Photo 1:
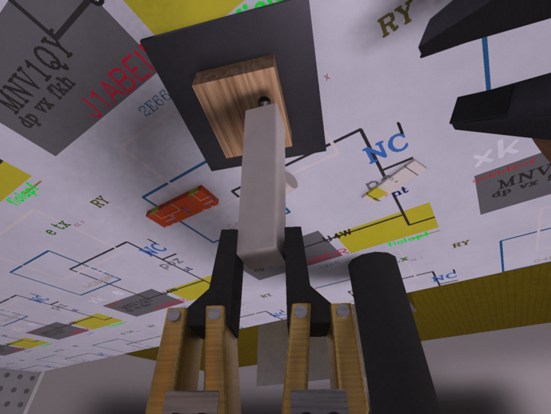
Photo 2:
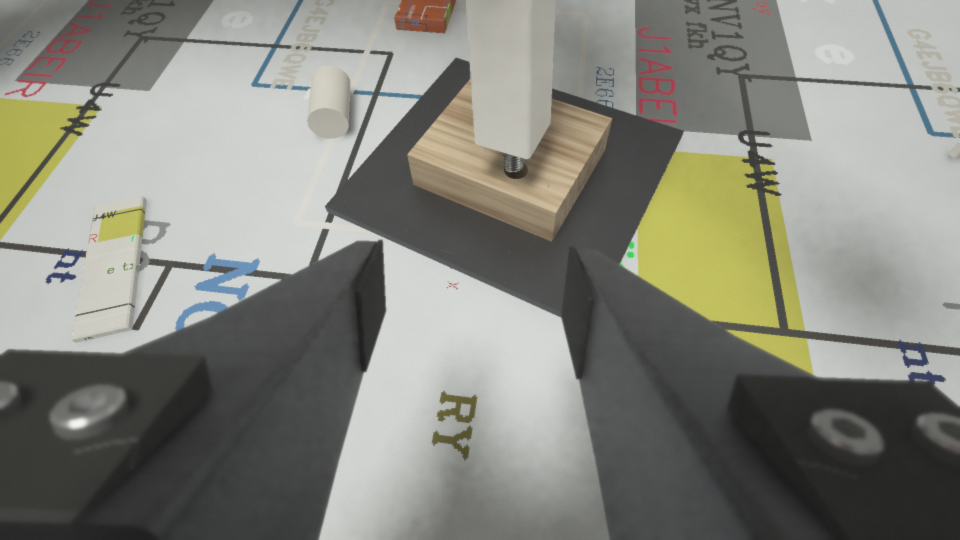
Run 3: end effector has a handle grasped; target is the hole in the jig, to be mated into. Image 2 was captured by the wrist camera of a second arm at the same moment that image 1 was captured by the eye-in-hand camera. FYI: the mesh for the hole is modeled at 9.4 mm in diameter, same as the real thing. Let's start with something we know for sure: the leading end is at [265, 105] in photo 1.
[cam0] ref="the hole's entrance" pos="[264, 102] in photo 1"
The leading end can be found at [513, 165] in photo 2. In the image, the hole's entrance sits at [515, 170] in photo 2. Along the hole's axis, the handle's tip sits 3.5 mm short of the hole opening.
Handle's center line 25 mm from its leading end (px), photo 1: [265, 128]
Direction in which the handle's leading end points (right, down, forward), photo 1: [0.00, -0.80, 0.60]
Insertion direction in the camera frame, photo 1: [-0.01, -0.78, 0.63]
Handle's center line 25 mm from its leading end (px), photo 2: [512, 113]
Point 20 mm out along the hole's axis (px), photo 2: [517, 131]
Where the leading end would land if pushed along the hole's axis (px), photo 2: [513, 171]
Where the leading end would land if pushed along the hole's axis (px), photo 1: [266, 102]
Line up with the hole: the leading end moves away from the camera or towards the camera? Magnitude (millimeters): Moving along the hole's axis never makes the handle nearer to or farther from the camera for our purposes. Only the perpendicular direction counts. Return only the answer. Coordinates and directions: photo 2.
1 mm away
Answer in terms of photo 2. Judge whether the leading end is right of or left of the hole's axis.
Left
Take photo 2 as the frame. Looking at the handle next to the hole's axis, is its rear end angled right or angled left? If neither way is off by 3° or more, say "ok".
ok
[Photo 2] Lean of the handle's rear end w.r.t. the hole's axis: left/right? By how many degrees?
1.5° left
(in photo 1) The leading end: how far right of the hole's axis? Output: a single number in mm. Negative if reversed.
1
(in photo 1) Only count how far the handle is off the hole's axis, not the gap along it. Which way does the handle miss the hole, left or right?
right
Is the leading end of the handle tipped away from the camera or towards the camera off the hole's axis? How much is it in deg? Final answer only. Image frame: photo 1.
2.0° towards
